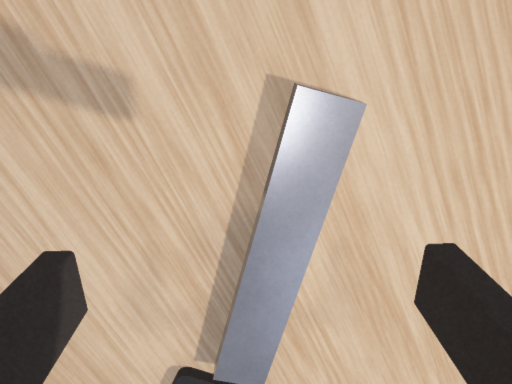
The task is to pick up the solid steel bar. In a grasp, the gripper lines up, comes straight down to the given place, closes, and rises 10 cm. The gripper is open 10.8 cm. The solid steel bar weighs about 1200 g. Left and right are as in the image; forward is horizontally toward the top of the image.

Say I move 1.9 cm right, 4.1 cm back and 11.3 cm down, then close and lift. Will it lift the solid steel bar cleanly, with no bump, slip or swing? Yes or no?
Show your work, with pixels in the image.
Open fingertips: [197, 226] and [358, 223]
Their height above the table: 0.8 cm
Way in: clear.
The fingers overlap it by 0.8 cm from their tips.
Width at the pads: 4.6 cm
Once gripped, the pads press on it about 10° from head-on.
Weight: about 1200 g
Center of mass: [276, 258], 2.7 cm horizontally from the middle of where it's gripped
That's more twist than the pads can resist.
Answer: No

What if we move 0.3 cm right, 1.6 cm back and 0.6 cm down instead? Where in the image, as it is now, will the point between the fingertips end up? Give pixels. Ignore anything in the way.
[261, 303]

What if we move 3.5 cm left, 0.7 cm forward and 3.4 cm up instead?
[97, 345]
